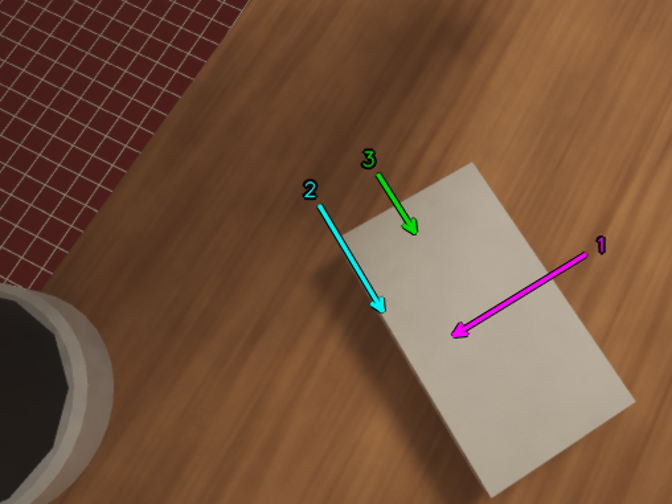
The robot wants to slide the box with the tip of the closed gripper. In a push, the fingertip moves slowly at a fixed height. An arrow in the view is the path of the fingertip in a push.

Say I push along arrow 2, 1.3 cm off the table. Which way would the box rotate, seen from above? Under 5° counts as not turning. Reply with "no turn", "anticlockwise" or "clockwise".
anticlockwise
